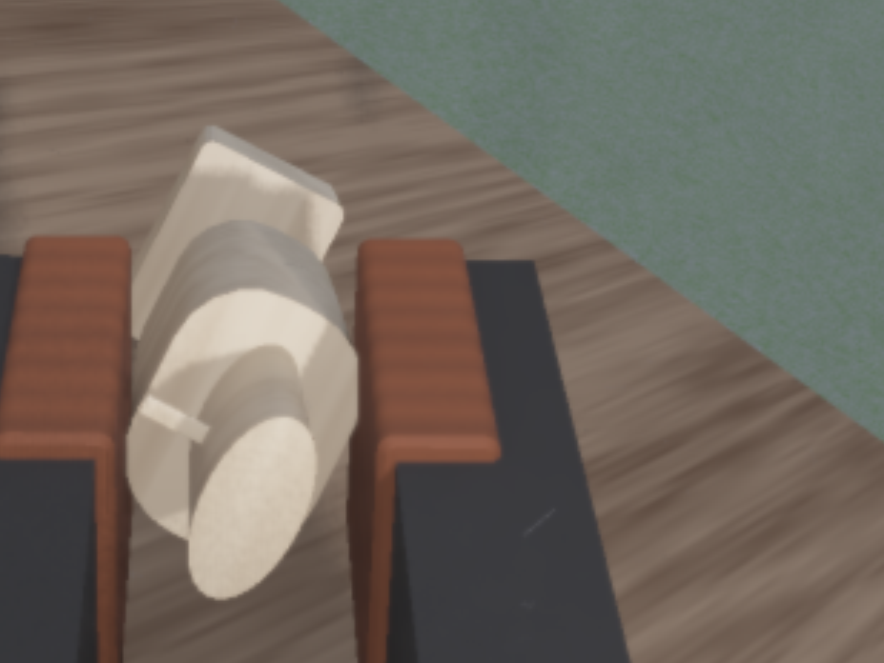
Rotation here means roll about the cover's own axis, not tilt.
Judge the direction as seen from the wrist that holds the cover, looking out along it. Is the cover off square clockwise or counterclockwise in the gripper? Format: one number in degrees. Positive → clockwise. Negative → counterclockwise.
27
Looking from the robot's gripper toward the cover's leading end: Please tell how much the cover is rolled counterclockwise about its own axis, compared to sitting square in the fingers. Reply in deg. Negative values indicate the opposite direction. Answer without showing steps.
-27
